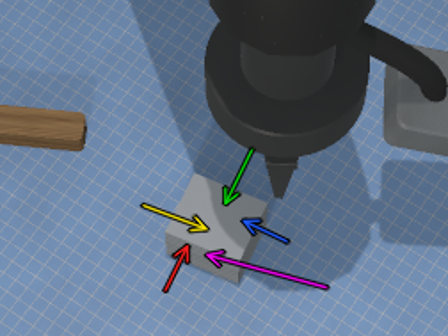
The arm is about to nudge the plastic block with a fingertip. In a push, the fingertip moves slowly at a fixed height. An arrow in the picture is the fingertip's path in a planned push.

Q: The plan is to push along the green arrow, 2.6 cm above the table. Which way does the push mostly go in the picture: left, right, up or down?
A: down

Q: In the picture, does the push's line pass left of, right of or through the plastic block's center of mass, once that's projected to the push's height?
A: Through it

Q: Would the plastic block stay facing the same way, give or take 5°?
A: Yes.
